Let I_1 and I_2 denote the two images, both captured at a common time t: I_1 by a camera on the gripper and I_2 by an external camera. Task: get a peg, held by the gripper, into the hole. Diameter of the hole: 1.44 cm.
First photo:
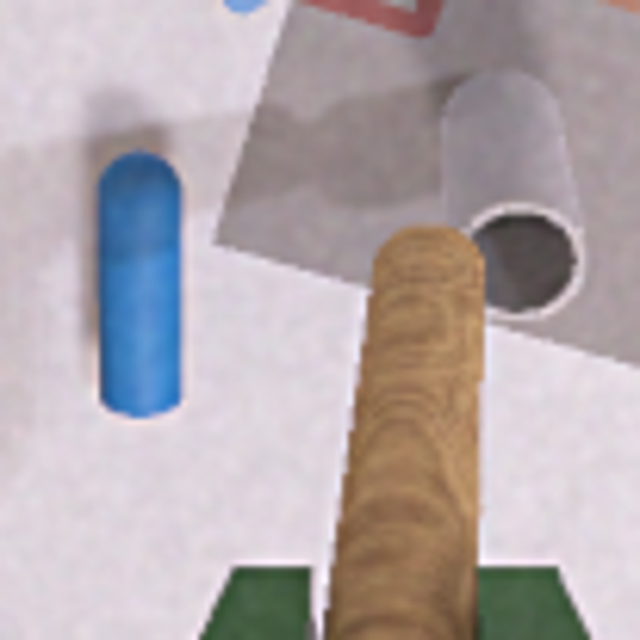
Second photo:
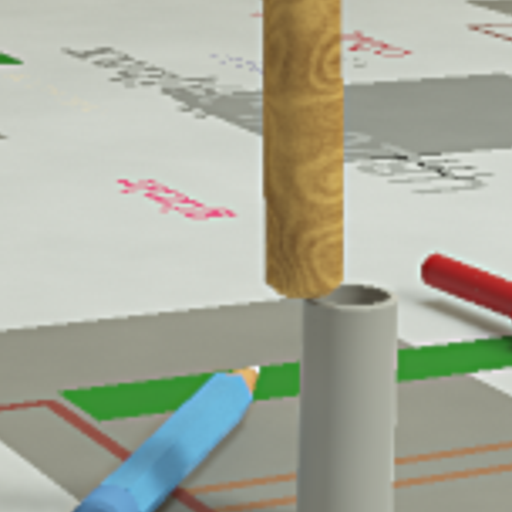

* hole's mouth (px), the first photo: (518, 262)
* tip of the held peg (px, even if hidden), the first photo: (429, 266)
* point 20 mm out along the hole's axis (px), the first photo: (528, 340)
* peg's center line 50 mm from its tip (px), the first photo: (410, 493)
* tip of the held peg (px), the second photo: (304, 290)
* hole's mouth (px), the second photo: (350, 295)
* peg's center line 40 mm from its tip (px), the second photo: (302, 65)
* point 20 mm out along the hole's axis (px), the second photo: (353, 183)
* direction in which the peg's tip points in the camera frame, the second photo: [0.01, 0.99, 0.13]
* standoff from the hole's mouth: 2.5 mm
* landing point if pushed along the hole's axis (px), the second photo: (303, 304)
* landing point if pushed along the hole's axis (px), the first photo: (428, 257)
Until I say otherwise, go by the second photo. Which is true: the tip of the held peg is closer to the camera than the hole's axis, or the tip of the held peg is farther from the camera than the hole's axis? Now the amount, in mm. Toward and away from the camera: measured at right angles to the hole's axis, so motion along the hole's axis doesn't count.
closer, 7.7 mm
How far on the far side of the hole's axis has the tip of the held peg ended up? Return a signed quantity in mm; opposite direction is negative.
-7.7
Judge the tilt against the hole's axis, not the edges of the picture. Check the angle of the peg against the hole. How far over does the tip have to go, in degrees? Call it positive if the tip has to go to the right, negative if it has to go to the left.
-2°
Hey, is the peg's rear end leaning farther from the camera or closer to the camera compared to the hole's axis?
closer
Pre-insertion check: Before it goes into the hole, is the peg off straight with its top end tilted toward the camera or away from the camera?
Its top end is tilted 2° toward the camera.
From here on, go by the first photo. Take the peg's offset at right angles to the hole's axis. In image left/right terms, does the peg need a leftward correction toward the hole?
No
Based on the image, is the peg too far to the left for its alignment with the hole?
Yes
